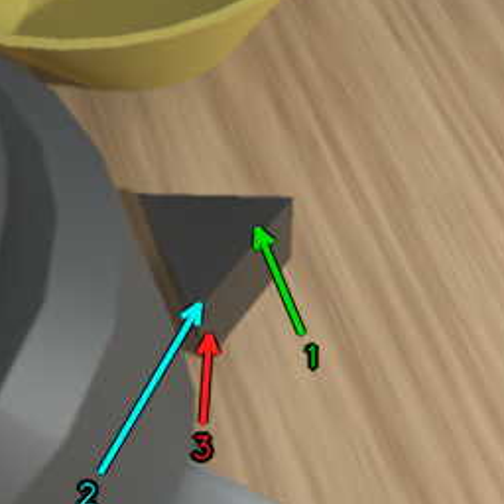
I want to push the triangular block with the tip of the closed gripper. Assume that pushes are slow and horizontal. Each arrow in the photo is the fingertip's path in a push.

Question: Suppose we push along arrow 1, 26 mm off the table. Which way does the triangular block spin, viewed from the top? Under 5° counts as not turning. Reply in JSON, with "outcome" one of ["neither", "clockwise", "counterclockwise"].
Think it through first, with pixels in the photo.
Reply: The push goes from (301, 332) to (258, 229).
In the photo, it goes mostly up.
The center of mass is at (214, 263). Projected to the push's height, it's at (211, 251).
The push's line passes right of the center of mass.
Pushing up, right of the center of mass, turns it counterclockwise.
Answer: {"outcome": "counterclockwise"}
